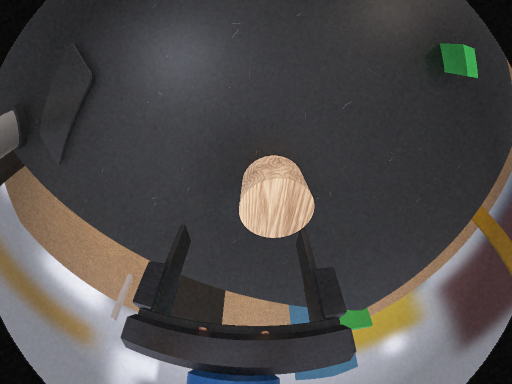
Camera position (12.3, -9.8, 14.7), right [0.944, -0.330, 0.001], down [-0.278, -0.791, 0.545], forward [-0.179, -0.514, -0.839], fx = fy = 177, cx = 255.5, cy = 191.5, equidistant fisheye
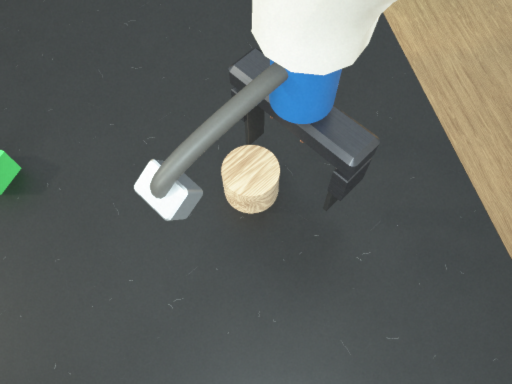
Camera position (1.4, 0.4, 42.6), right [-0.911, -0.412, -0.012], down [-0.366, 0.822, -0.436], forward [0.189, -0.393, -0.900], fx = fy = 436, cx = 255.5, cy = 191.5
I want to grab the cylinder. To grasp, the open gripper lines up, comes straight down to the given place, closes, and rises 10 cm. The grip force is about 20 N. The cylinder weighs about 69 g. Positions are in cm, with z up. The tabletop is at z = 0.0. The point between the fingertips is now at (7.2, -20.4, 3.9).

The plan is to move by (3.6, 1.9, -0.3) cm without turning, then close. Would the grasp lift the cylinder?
Yes.

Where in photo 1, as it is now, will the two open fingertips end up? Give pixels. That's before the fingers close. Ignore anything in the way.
(213, 206) and (333, 208)

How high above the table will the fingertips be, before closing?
3.6 cm
